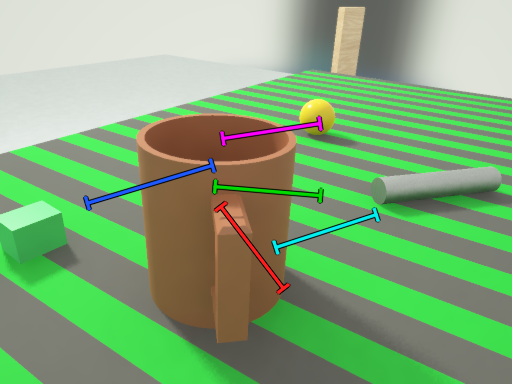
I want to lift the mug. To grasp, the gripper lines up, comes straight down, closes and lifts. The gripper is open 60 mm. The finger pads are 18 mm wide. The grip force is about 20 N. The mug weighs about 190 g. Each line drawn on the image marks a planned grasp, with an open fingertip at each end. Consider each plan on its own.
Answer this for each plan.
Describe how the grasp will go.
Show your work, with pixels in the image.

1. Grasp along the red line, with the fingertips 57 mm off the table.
Open fingertips: (220, 206) and (283, 288)
Way in: clear.
The fingers overlap it by 27 mm from their tips.
Width at the pads: 33 mm
Once gripped, the pads press on it about 10° from head-on.
Weight: about 190 g
Center of mass: (218, 229), 36 mm horizontally from the middle of where it's gripped
The pads can hold that.
Answer: It's held firmly, and lifts cleanly.

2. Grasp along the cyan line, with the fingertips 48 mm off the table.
Open fingertips: (275, 247) and (376, 214)
Way in: a finger hits the mug at (257, 162).
Answer: A finger hits the mug on the way in.

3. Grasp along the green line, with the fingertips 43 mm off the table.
Open fingertips: (215, 186) and (320, 195)
Way in: a finger hits the mug at (212, 115).
Answer: A finger hits the mug on the way in.
